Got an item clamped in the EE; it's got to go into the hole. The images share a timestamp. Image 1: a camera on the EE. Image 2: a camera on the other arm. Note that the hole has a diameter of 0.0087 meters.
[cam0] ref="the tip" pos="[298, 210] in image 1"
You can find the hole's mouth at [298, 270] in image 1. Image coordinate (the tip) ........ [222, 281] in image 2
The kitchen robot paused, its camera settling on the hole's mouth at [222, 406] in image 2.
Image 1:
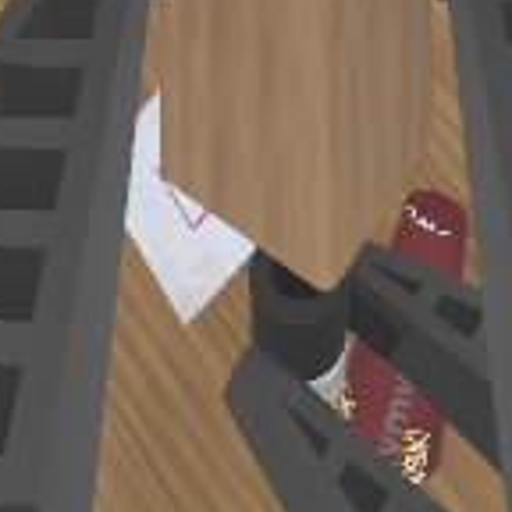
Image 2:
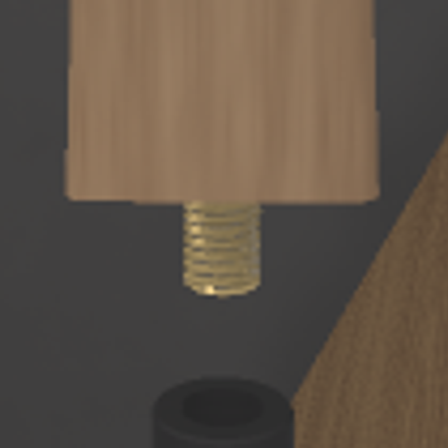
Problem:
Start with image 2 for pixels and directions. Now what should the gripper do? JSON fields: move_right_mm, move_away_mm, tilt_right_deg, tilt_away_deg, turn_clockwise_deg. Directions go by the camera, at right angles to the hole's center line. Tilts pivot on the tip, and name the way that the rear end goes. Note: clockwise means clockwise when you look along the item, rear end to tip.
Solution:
{"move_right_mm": 0.0, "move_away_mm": 0.0, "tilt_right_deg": 0, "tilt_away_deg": 0, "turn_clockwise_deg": 0}
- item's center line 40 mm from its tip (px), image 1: [298, 10]
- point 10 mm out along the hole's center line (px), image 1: [298, 226]
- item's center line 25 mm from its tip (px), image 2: [221, 41]
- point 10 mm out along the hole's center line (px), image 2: [222, 314]
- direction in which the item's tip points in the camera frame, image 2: [0.00, 0.99, 0.16]
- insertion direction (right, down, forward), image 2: [0.00, 0.99, 0.16]
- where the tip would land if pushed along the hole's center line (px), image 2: [222, 406]
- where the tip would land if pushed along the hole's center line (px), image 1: [298, 270]
